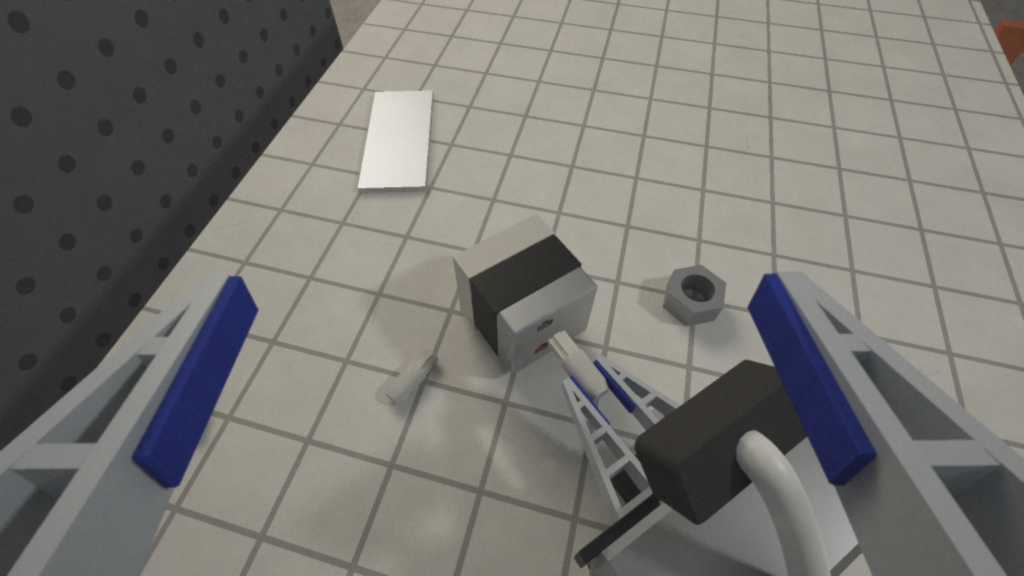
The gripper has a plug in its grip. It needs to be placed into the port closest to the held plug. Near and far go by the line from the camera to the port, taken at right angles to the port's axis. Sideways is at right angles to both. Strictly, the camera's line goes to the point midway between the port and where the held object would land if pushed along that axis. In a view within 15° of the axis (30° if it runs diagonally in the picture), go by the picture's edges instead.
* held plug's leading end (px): (555, 337)
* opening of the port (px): (544, 325)
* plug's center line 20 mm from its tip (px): (576, 364)

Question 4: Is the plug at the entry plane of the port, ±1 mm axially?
no
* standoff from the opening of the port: 14.1 mm
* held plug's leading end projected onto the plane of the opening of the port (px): (541, 320)
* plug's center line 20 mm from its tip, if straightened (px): (576, 363)

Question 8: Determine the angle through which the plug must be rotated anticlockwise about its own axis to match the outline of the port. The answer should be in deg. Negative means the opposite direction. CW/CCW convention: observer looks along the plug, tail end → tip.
0.0

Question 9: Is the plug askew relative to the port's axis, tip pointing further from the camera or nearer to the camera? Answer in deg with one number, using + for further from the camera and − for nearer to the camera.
-0.7

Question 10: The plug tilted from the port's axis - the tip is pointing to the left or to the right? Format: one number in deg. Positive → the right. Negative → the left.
0.6

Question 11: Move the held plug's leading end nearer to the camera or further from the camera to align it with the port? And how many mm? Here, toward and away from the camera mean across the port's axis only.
9.7 mm further
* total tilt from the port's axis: 0.9°
